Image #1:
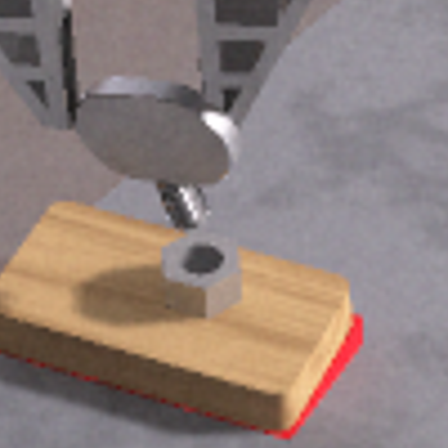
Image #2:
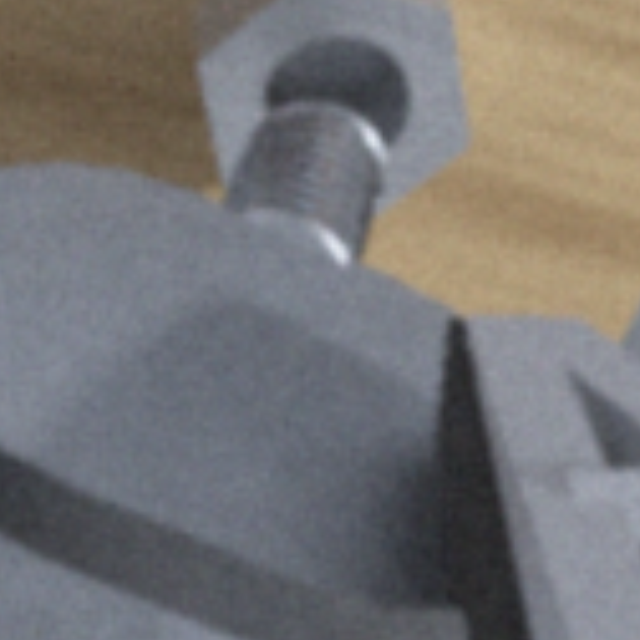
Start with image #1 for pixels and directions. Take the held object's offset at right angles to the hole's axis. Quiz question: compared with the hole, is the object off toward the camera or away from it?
Away from it
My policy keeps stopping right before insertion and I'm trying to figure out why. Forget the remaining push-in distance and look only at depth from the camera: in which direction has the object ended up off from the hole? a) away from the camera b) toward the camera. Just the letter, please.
a
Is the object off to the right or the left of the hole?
It's off to the left.
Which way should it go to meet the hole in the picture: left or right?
Right
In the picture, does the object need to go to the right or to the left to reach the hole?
It needs to go to the right.
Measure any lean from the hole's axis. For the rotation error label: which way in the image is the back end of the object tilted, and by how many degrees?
Left, 14°
